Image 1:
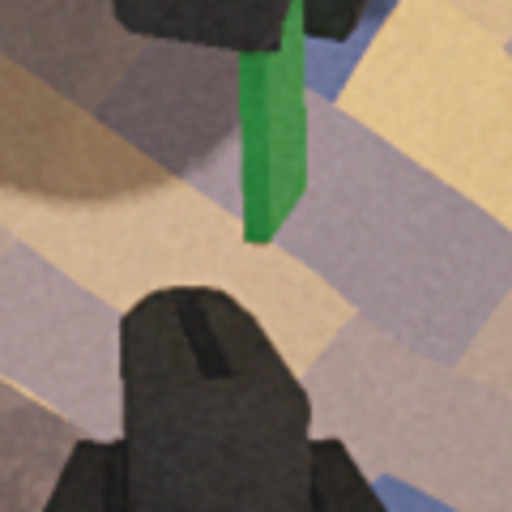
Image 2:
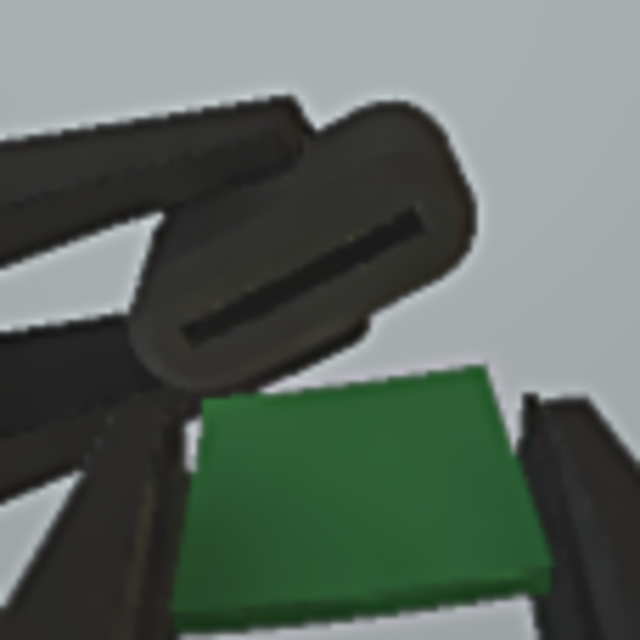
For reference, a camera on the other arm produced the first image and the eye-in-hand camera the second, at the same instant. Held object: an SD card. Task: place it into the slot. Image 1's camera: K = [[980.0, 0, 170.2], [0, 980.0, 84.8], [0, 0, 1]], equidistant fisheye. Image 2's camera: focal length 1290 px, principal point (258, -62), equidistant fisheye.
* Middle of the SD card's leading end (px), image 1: (280, 213)
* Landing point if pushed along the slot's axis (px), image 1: (280, 323)
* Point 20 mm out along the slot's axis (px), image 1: (194, 102)
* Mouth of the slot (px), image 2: (301, 281)
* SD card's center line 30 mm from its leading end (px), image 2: (361, 591)
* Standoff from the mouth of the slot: 10.1 mm
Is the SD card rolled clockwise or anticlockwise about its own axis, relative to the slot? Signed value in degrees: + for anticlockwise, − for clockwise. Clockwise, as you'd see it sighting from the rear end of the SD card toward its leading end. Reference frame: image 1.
-21
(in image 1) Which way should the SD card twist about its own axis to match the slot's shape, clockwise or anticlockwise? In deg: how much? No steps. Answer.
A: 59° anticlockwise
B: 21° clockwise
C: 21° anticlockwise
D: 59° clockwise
C
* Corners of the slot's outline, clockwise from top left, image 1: (170, 293), (194, 292), (236, 375), (205, 378)
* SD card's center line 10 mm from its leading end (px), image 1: (277, 99)
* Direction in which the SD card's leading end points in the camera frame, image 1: [0.04, 1.00, 0.06]
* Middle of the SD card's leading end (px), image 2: (346, 393)
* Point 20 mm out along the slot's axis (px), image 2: (304, 376)
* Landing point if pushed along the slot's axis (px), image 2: (341, 345)
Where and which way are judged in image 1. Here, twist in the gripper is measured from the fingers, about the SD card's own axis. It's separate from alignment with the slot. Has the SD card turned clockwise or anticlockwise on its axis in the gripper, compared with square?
Anticlockwise
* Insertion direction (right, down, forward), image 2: [0.02, -0.11, 0.99]
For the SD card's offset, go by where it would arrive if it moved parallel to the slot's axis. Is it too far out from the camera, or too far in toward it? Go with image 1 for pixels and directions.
Too far out from the camera, 1.4 mm.
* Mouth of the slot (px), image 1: (198, 329)
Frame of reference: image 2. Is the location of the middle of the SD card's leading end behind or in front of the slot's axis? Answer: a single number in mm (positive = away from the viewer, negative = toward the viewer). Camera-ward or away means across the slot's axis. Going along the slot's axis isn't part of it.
6.6
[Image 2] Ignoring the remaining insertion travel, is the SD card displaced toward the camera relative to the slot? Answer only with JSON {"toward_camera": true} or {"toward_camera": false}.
{"toward_camera": false}
